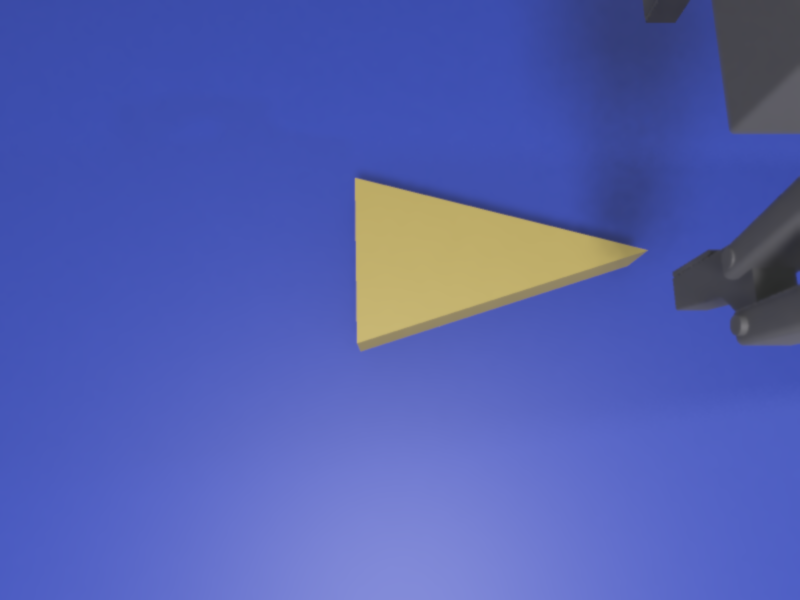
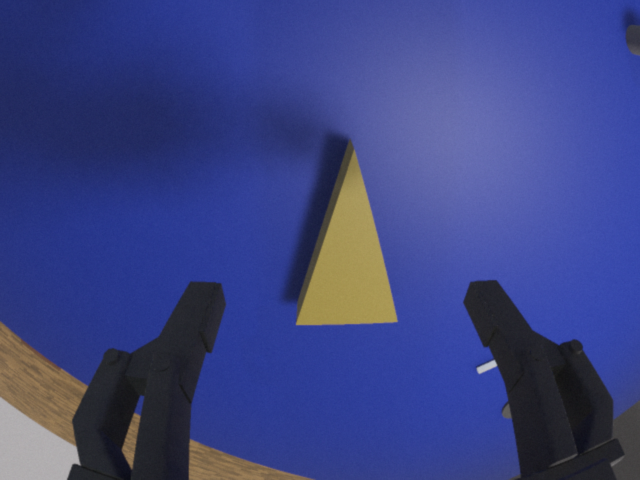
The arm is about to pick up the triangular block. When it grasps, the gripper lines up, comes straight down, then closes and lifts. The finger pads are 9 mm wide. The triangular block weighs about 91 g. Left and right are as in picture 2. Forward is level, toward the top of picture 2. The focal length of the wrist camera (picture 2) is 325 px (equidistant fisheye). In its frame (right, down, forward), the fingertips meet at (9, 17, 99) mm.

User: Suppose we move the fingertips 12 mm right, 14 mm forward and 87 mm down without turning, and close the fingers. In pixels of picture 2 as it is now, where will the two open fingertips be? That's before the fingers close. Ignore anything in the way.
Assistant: (284, 160) and (430, 163)

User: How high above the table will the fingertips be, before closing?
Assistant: 16 mm

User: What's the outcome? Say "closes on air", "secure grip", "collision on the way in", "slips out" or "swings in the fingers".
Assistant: secure grip

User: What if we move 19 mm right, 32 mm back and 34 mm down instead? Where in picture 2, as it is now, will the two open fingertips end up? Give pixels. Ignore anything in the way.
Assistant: (293, 296) and (458, 293)

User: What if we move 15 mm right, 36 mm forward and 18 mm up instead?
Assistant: (246, 221) and (570, 226)

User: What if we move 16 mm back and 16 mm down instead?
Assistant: (240, 296) and (442, 295)

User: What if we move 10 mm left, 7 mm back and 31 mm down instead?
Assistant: (221, 257) and (414, 257)

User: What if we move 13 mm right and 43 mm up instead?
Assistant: (240, 420) and (554, 392)

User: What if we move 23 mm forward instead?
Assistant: (210, 231) and (484, 232)

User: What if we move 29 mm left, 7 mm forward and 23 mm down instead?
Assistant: (164, 236) and (374, 237)

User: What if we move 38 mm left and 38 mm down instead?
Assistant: (162, 233) and (344, 233)
